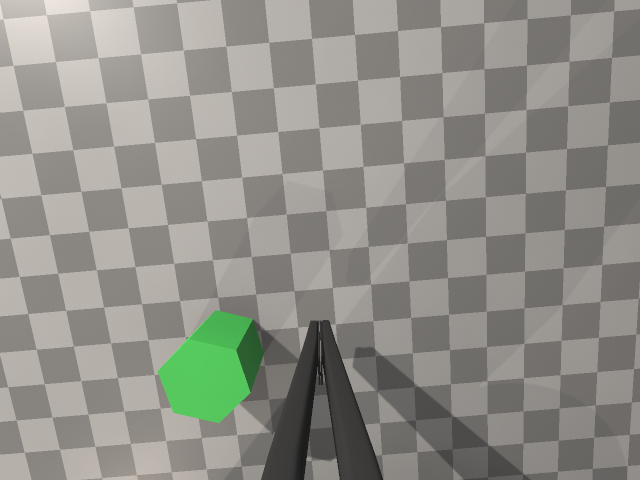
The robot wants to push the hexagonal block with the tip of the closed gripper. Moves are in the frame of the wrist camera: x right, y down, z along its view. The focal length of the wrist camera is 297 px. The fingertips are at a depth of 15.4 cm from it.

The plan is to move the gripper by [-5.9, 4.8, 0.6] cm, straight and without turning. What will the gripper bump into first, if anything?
The hexagonal block

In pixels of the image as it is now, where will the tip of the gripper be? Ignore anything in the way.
[211, 418]
